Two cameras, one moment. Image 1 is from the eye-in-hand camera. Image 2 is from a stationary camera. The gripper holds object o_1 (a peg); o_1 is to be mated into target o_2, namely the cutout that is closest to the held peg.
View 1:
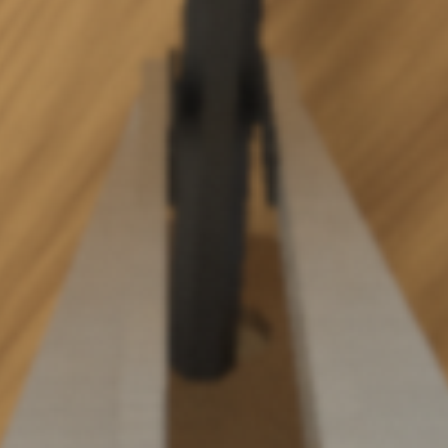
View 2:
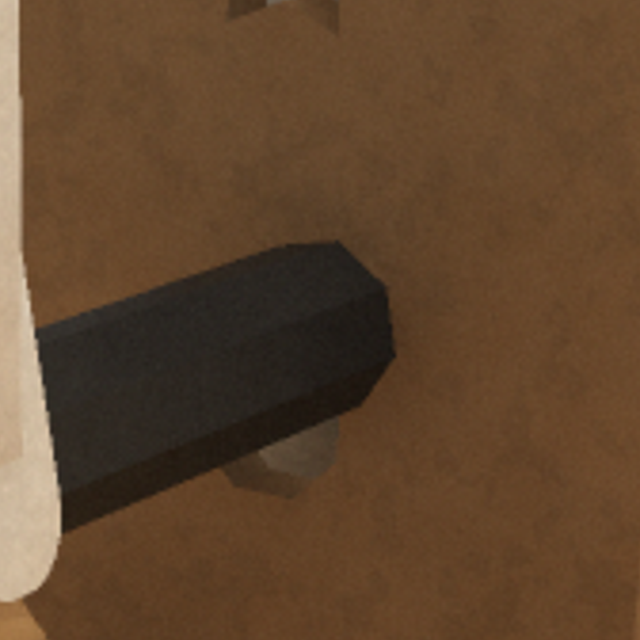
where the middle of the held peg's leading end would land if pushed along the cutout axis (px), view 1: x=201, y=359

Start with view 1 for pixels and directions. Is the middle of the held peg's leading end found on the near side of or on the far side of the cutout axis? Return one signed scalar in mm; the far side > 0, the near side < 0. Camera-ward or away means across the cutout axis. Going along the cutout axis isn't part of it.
-6.9

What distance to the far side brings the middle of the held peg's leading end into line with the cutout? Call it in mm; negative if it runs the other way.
6.9
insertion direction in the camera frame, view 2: [0.55, -0.33, 0.76]
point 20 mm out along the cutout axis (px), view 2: x=121, y=477
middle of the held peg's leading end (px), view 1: x=201, y=354

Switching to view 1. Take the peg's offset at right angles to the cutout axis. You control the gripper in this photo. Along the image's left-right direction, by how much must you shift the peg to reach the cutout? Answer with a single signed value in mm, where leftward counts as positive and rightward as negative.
-6.1 mm
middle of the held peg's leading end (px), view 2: x=320, y=325
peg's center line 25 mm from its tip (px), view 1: x=208, y=239
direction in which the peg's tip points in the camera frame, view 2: [0.58, -0.33, 0.74]
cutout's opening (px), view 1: x=236, y=330
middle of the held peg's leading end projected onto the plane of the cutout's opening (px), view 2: x=327, y=323
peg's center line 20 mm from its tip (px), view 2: x=166, y=385

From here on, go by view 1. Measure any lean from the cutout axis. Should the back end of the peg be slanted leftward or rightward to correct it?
It should be slanted leftward.

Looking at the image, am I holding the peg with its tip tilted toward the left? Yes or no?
Yes
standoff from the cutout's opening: 1.0 mm
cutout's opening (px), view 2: x=266, y=413
